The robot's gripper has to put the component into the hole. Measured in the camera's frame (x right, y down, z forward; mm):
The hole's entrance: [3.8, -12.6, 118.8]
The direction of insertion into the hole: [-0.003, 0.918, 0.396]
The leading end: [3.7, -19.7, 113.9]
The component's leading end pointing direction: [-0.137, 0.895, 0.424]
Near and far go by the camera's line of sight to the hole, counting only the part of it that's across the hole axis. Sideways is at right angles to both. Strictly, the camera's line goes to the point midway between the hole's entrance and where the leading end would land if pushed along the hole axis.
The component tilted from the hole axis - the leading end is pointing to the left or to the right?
Left
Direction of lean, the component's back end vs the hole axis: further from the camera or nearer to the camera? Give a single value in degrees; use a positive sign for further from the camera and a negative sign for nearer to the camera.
-2
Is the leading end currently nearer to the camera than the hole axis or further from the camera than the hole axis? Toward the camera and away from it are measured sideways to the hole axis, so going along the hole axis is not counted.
Nearer
